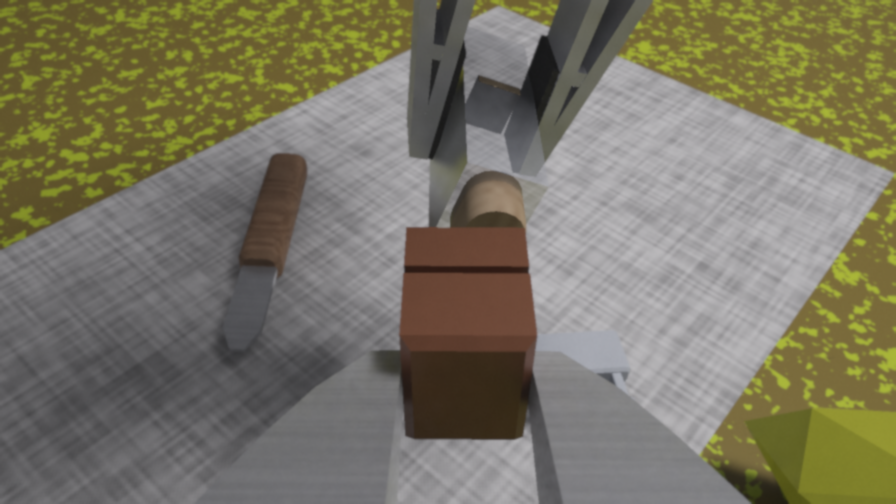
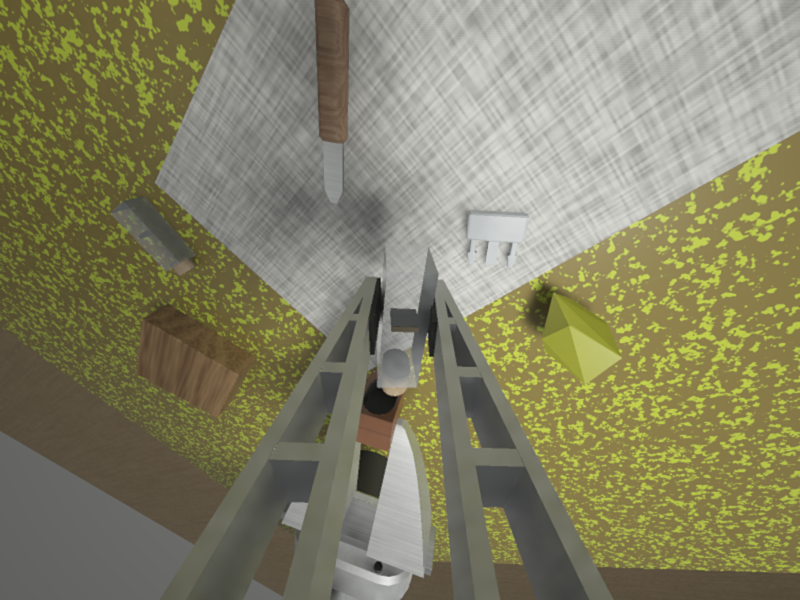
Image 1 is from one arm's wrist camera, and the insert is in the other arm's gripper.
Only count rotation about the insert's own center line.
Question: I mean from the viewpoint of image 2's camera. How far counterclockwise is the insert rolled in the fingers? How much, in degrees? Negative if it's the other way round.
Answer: 6.0
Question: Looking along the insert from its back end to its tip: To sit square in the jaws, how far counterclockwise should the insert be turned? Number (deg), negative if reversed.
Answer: -6.0
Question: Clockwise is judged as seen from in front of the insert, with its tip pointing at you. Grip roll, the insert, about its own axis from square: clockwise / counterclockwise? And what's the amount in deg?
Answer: clockwise, 6.0 degrees
